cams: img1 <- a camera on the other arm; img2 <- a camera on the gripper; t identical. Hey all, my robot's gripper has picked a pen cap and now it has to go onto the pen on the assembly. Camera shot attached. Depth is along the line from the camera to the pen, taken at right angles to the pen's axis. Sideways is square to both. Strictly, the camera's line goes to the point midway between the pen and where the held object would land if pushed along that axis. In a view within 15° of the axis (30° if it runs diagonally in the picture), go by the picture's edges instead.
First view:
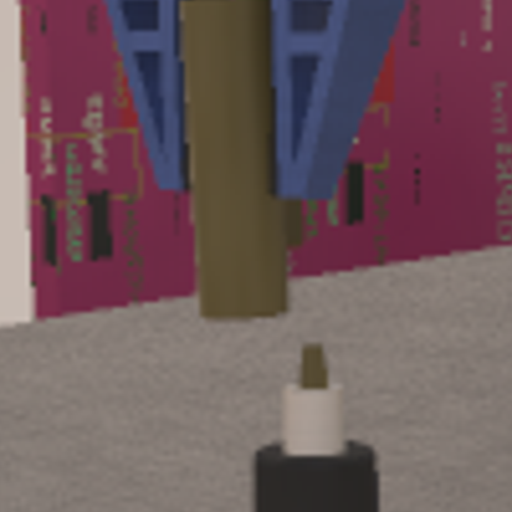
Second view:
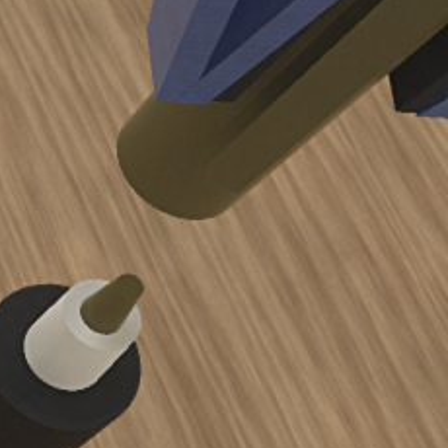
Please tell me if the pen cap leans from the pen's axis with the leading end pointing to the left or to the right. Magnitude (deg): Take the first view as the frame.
right, 1.9°

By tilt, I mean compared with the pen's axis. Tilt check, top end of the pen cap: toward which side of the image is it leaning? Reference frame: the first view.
Left

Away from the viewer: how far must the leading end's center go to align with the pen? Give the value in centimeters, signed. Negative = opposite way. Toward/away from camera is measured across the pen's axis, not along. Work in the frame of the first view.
0.5

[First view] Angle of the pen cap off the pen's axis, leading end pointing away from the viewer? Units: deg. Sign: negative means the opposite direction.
-3.0
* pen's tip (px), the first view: (312, 343)
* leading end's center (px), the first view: (244, 315)
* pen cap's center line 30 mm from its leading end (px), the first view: (227, 36)
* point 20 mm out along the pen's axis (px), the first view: (309, 163)
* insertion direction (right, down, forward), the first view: [0.02, 0.97, 0.22]
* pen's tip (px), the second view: (130, 286)
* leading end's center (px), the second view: (177, 164)
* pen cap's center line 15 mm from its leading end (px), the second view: (314, 30)
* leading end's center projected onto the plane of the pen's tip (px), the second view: (150, 194)
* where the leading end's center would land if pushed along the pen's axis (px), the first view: (245, 352)

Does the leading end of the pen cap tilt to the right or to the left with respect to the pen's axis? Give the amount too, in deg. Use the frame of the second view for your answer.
left, 3.3°
